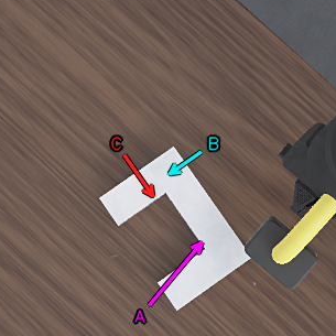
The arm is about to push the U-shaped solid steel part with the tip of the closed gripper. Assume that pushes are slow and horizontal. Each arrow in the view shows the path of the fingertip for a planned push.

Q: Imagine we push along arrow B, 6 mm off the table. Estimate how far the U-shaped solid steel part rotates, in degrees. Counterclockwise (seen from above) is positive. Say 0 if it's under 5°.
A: 15
